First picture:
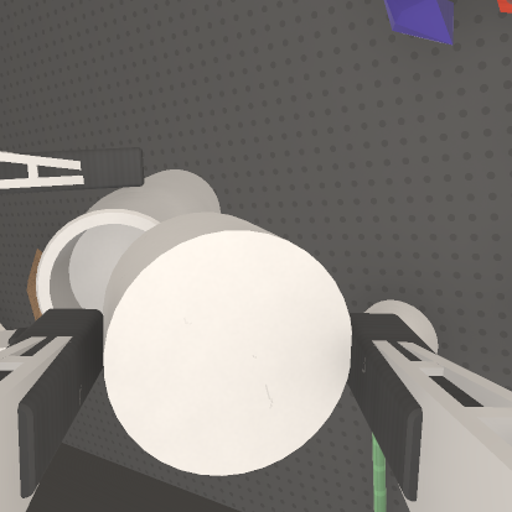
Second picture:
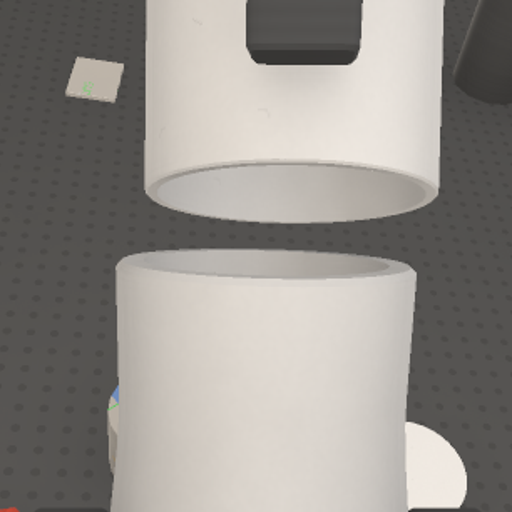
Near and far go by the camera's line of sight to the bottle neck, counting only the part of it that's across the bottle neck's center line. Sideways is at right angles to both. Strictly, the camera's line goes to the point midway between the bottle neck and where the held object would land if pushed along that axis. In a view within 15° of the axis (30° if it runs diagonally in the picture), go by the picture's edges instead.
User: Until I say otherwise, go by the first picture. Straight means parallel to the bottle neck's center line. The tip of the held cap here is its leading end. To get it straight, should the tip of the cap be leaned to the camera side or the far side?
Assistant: Lean it 7° to the camera side.

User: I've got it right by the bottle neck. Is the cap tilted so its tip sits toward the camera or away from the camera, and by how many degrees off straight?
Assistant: Tip away from the camera, 7°

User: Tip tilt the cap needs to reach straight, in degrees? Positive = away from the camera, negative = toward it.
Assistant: -7°

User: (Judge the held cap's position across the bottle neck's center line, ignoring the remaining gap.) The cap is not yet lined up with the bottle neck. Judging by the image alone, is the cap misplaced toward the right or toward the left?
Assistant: Toward the right

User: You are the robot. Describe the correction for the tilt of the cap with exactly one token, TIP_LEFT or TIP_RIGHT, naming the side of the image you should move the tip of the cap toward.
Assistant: TIP_RIGHT

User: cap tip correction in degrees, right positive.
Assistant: 11

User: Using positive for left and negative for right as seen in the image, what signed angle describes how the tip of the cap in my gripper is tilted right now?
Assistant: 11°
